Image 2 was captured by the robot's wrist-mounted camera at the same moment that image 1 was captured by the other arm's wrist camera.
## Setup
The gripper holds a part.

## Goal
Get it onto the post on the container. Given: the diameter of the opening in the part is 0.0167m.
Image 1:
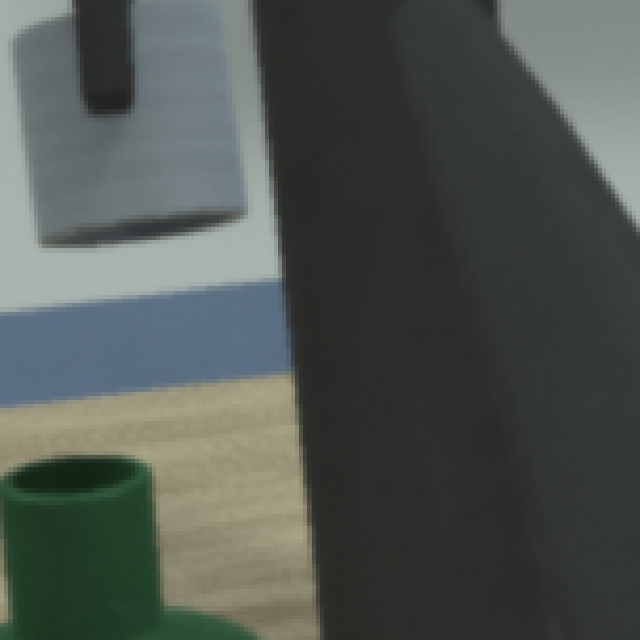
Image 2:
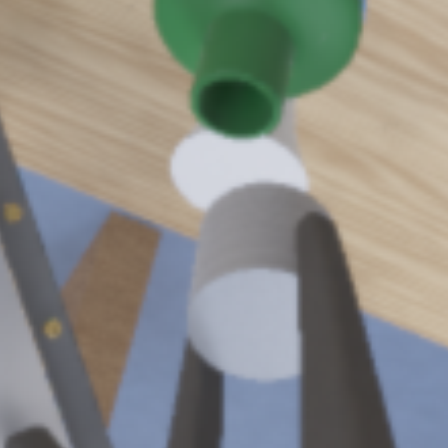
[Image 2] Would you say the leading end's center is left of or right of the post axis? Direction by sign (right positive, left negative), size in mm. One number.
8.9
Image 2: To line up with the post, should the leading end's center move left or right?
left
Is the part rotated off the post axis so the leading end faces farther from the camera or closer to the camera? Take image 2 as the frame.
farther
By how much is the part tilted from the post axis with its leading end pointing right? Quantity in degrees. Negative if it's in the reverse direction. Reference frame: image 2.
-4
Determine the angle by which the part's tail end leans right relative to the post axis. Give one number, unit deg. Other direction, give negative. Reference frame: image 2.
4
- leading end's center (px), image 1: (143, 231)
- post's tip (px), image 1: (73, 475)
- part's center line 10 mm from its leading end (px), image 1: (128, 124)
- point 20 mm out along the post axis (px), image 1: (52, 267)
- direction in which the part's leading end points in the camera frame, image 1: [0.14, 0.99, -0.01]
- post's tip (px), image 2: (234, 108)
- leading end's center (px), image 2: (267, 236)
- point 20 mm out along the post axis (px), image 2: (211, 206)
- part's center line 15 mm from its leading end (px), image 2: (263, 306)
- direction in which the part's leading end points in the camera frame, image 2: [0.04, -0.65, 0.76]
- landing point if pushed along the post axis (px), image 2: (288, 126)
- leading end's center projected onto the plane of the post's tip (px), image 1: (162, 459)
